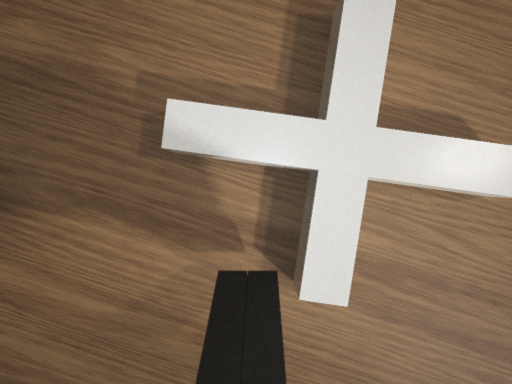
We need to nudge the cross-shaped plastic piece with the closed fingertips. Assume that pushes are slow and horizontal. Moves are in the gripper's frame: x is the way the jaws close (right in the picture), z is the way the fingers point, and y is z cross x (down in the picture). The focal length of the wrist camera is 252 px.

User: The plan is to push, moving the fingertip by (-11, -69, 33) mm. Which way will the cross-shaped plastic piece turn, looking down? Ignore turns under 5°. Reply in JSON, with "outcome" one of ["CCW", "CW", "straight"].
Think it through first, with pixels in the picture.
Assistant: The push goes from (248, 277) to (221, 99).
In the picture, it goes mostly up.
The center of mass is at (339, 151). Projected to the push's height, it's at (343, 149).
The push's line passes left of the center of mass.
Pushing up, left of the center of mass, turns it clockwise.
Answer: {"outcome": "CW"}

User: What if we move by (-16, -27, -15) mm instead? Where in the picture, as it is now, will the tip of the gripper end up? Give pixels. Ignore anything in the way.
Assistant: (196, 252)

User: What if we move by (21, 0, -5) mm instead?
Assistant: (298, 287)
